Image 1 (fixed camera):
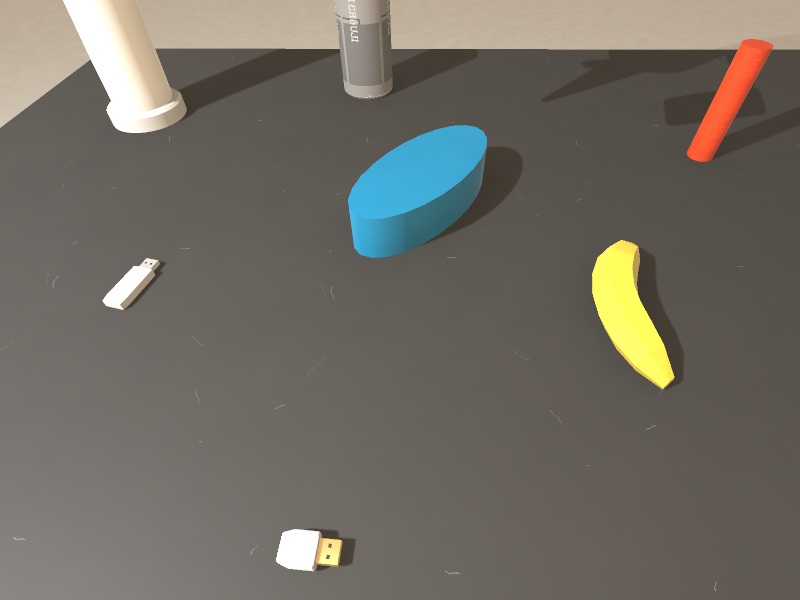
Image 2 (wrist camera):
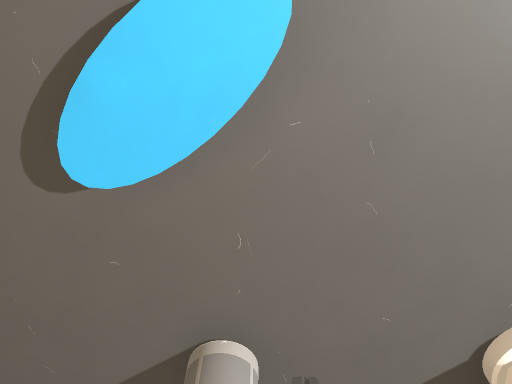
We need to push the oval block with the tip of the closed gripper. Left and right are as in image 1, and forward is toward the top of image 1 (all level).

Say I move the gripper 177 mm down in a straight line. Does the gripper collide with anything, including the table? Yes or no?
No
